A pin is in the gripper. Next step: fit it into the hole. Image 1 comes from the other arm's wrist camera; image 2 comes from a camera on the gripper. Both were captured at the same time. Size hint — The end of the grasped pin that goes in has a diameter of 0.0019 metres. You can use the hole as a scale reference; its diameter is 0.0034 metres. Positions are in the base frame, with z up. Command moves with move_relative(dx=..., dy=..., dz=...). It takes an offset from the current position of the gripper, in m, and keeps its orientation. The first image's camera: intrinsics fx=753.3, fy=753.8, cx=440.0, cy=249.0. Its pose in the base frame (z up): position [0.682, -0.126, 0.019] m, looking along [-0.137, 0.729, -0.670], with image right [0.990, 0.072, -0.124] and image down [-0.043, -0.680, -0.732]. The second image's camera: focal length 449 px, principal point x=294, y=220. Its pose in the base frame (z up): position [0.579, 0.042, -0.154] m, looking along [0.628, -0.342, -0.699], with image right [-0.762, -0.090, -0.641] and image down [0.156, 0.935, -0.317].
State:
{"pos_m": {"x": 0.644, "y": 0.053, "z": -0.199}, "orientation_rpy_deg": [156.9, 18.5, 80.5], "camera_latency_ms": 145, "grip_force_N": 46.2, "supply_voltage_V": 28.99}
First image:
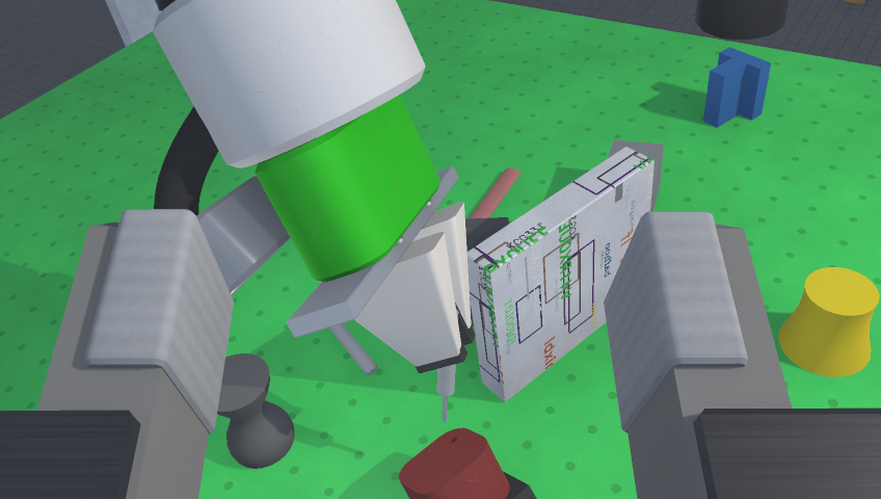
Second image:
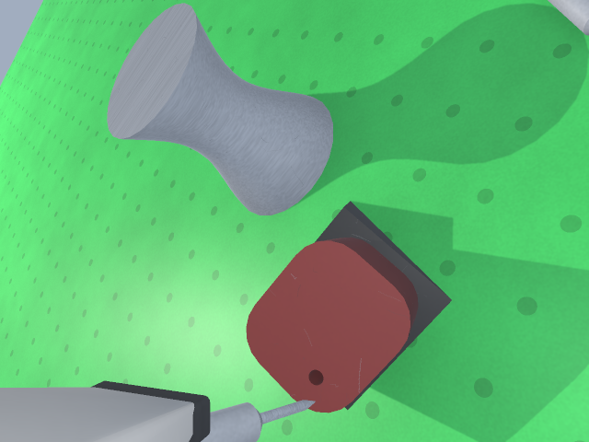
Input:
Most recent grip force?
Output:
46.2 N

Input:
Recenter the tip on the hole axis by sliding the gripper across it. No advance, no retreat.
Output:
move_relative(dx=0.001, dy=-0.002, dz=0.001)
